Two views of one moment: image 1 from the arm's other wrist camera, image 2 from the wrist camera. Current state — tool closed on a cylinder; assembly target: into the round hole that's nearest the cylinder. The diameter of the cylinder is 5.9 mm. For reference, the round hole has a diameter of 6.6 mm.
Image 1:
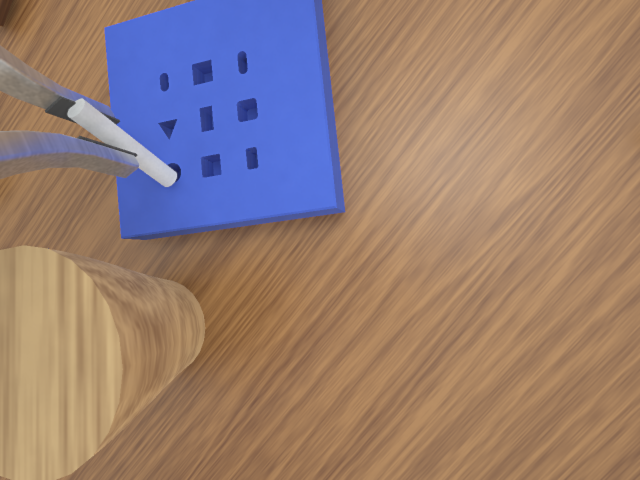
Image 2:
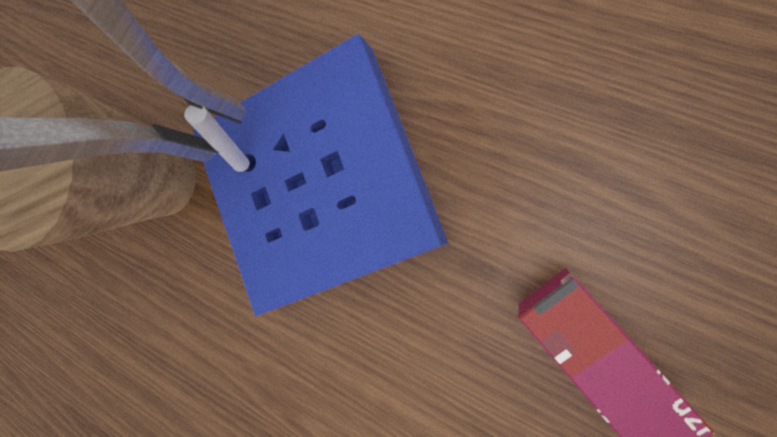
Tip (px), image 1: (169, 178)
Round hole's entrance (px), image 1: (172, 172)
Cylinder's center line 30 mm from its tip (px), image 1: (92, 120)
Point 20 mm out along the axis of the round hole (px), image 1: (130, 159)
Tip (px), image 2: (240, 163)
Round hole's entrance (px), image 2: (248, 162)
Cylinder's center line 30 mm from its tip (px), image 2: (203, 122)
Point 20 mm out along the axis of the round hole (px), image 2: (206, 154)
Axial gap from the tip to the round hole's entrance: 1 mm
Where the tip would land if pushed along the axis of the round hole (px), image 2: (243, 164)
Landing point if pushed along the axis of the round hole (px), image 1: (172, 179)
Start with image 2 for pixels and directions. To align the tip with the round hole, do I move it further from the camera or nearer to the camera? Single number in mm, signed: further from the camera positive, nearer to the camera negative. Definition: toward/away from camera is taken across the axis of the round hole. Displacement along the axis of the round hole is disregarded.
-2
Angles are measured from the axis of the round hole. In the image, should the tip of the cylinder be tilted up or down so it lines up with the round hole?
up
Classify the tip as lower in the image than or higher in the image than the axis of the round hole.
Lower
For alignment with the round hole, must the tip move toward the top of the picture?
Yes
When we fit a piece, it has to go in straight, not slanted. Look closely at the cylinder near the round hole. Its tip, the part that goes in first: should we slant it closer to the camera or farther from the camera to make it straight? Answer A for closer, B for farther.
A
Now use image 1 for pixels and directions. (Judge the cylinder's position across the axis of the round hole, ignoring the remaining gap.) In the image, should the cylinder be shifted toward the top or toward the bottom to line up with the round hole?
Toward the top
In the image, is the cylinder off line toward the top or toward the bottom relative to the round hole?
Toward the bottom
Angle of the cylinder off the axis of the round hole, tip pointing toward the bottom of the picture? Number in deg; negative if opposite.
17
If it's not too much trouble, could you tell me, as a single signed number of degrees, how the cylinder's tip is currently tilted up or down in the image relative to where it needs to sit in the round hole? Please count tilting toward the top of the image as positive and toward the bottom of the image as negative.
-17°
